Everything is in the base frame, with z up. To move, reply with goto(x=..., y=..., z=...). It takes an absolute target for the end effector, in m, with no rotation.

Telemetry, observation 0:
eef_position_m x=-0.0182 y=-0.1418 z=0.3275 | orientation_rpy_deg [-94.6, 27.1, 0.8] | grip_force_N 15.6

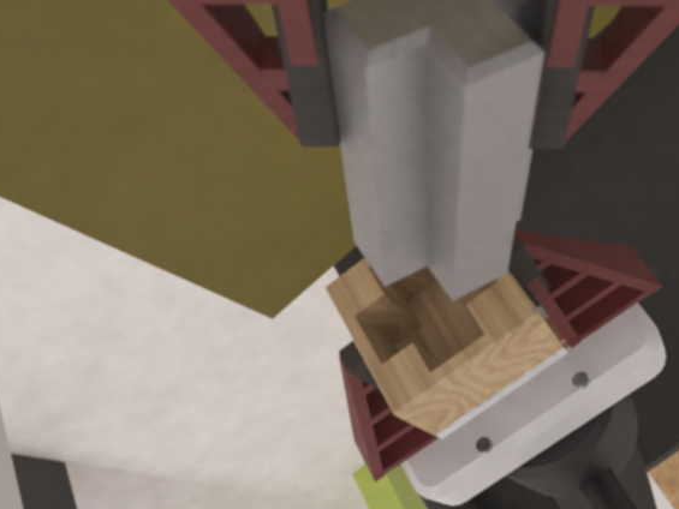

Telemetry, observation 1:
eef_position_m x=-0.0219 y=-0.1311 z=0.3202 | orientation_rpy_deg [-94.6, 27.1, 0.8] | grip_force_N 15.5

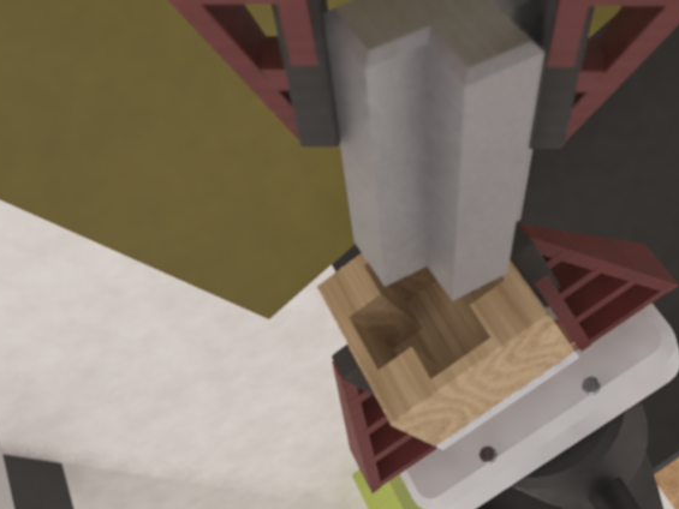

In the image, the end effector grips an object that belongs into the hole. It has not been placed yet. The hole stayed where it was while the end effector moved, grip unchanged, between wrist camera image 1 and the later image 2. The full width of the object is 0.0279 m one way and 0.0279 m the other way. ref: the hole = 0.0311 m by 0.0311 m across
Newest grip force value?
15.5 N
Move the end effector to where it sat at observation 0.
goto(x=-0.0182, y=-0.1418, z=0.3275)
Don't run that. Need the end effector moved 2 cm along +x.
goto(x=-0.0019, y=-0.1311, z=0.3202)
